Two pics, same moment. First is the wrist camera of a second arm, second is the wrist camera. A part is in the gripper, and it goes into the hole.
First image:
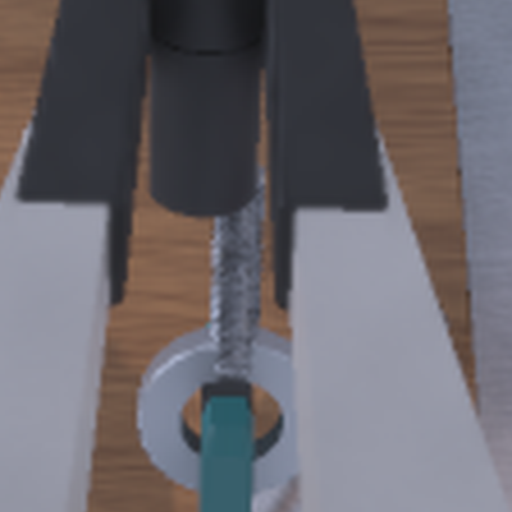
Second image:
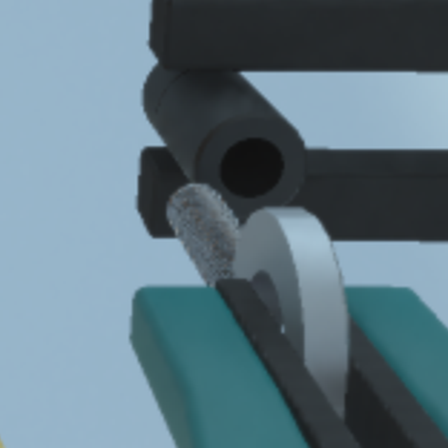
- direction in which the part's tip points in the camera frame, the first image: [0.03, -0.93, -0.36]
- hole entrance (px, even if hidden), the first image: (202, 190)
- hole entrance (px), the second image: (251, 168)
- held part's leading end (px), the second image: (194, 208)
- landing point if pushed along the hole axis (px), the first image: (240, 163)
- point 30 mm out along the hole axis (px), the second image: (365, 305)
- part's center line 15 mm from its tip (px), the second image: (237, 273)
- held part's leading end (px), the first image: (240, 170)
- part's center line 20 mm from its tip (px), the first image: (234, 346)
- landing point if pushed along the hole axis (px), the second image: (192, 205)

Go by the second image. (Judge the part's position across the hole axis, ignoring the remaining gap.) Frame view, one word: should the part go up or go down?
up

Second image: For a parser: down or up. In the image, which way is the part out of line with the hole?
down
